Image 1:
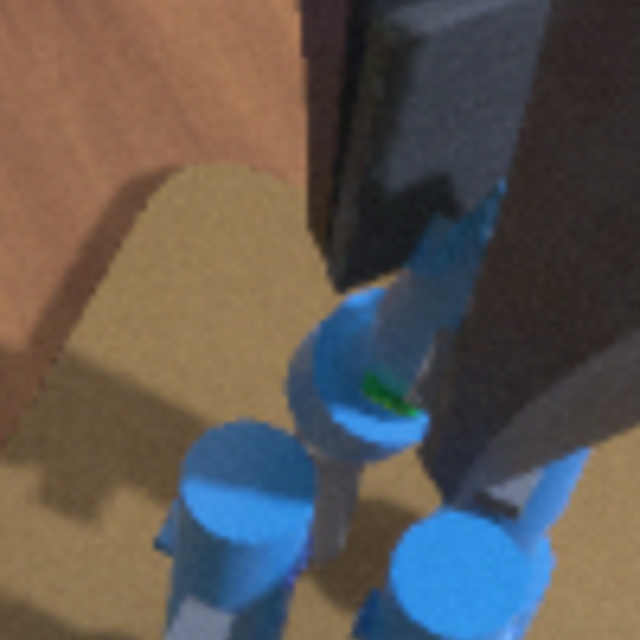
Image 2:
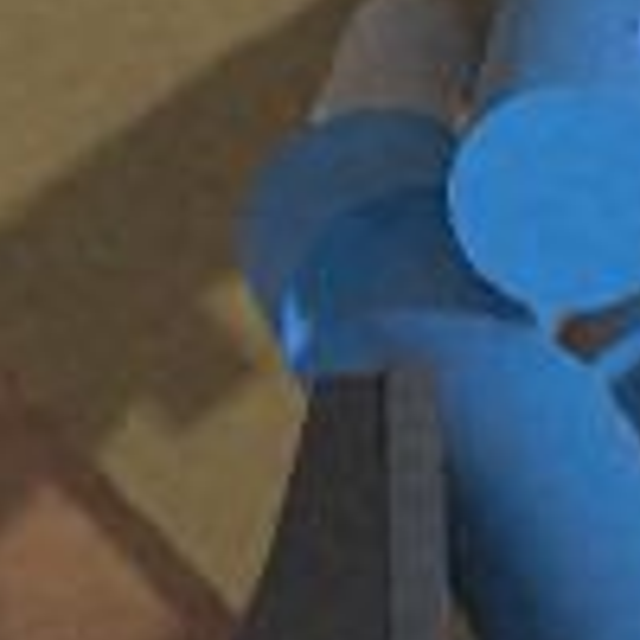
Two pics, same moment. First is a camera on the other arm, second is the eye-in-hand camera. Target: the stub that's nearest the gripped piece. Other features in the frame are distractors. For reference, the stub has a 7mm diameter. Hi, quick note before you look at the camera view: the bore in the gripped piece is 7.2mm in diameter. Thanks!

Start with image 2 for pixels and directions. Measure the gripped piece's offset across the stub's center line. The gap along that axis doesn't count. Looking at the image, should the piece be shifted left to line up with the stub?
Yes
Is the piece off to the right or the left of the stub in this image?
The right
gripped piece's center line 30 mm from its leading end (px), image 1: [456, 315]
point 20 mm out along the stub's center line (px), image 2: [310, 333]
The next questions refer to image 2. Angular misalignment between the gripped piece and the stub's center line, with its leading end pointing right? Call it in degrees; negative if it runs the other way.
-18
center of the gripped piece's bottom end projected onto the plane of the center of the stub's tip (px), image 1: [347, 436]
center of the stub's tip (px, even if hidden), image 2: [361, 184]
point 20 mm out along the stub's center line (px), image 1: [361, 309]
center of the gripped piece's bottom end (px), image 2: [369, 232]
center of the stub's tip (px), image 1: [334, 425]
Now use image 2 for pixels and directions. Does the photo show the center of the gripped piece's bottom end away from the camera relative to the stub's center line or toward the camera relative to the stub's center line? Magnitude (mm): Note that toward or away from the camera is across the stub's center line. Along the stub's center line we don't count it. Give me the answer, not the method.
toward, 1.0 mm
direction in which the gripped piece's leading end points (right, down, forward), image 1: [-0.16, 0.08, 0.98]
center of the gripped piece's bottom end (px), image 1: [358, 390]
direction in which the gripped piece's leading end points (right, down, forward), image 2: [-0.20, -0.31, 0.93]
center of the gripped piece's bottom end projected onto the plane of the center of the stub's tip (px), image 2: [389, 173]
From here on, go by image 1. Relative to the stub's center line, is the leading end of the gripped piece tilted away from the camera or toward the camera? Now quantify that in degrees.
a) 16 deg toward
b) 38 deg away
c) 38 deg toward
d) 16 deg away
d
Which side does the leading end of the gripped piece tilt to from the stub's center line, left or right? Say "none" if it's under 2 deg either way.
left
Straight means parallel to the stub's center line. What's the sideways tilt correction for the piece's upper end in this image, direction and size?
Left, 10°
